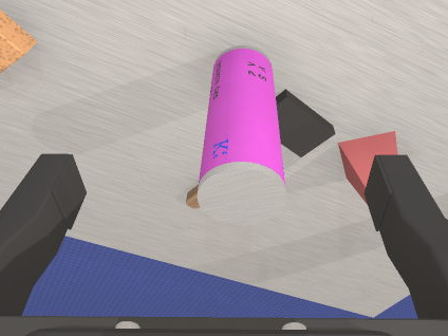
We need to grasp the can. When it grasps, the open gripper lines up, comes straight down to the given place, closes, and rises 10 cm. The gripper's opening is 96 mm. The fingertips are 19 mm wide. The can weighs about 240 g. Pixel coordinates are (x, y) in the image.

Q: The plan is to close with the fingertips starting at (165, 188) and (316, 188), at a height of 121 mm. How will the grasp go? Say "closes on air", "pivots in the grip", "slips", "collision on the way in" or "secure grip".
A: secure grip
